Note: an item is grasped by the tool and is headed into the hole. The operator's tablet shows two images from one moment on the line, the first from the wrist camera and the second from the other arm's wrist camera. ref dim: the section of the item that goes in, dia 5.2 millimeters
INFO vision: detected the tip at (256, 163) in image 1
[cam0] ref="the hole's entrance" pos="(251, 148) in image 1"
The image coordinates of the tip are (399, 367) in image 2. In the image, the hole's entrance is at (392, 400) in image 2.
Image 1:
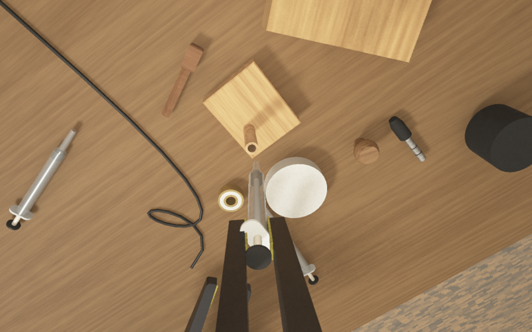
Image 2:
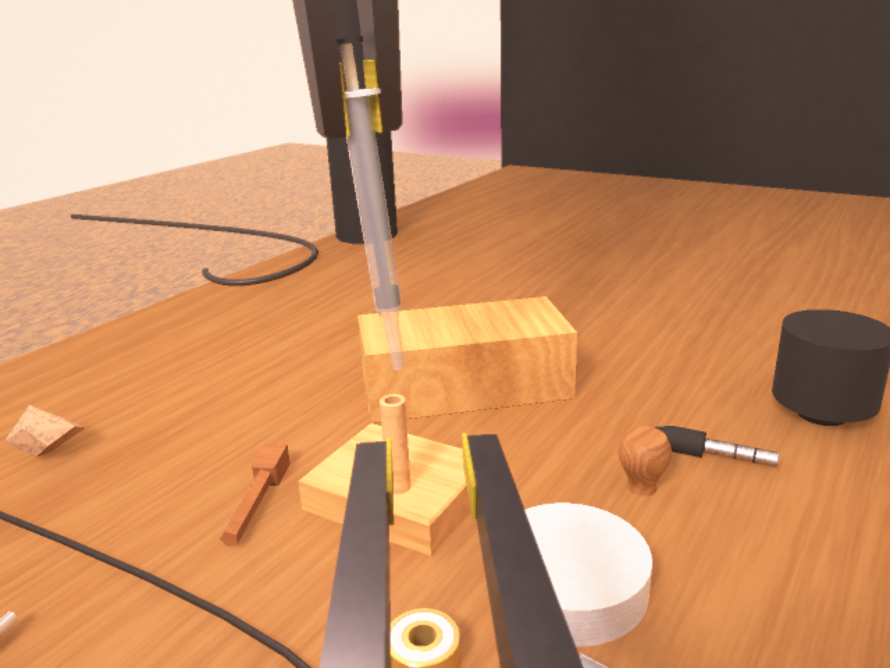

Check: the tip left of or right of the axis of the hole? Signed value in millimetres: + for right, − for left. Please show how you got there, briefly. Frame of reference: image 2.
Tip at (399, 367), hole at (392, 400)
Gap along the axis ≈ 14.7 mm
Pushed straight in, it lands at (401, 404)
Its miss has a component of 8.8 px right
Scale that way ≈ 2.81 px/mm
Offset = 8.8 / 2.81 = 3.1 mm
=> 3.1
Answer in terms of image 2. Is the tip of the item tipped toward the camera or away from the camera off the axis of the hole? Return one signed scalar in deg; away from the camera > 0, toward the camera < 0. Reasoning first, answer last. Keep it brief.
If it were straight, the item would be seen about 64° from end-on
It's seen about 68° from end-on
Its rear end leans 68 - 64 = 4° away from the camera, so its tip points toward the camera
=> -4
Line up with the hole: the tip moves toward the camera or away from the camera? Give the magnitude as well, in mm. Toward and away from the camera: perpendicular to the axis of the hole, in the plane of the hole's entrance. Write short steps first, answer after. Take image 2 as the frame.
Image 2: tip at (399, 367), hole at (392, 400)
Image 1: tip at (256, 163), hole at (251, 148)
Let g be the gap along the axis, d the offset away from image 2's camera, and s the offset to the right in image 2
s ≈ 3.1 mm
In image 2 it looks 11.0 mm out along the axis: 0.88 g + 0.48 d = 11.0
In image 1 it looks 10.4 mm out along the axis: 0.4 g - 0.83 d + 0.38 s = 10.4
Solving: g = 14.7 mm, d = -4.0 mm
=> away, 4.0 mm
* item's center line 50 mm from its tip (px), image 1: (256, 196)
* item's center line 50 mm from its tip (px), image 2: (375, 226)
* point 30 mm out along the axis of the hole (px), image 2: (386, 323)
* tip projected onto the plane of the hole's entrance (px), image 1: (254, 154)
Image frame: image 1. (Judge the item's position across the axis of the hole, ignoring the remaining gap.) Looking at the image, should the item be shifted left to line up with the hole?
Yes
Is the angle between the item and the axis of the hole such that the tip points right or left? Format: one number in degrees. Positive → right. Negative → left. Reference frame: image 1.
3
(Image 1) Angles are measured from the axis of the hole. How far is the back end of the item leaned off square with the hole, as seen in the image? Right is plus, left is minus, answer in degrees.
-3°
